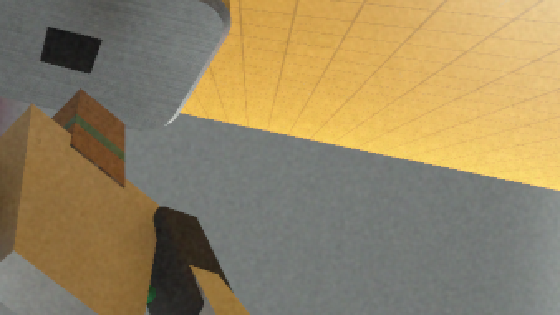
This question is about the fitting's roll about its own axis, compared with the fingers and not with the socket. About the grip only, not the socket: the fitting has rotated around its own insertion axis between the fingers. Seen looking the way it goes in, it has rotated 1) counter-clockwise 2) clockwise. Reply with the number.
2

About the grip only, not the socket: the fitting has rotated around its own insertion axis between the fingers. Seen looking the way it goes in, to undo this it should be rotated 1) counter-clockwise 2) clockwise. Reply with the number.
1

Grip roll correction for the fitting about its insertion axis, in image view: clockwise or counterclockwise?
counterclockwise

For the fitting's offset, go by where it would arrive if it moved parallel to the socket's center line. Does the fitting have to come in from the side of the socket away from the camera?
Yes

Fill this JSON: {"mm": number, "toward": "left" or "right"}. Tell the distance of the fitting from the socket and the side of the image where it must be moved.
{"mm": 6.0, "toward": "left"}

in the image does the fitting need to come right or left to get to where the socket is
left

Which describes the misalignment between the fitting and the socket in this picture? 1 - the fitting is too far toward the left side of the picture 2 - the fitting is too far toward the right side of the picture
2

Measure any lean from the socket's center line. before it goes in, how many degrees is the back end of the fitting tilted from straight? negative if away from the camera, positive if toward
+26°

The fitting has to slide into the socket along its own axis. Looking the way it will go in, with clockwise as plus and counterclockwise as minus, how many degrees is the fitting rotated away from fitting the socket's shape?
+26°

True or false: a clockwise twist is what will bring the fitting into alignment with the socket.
False
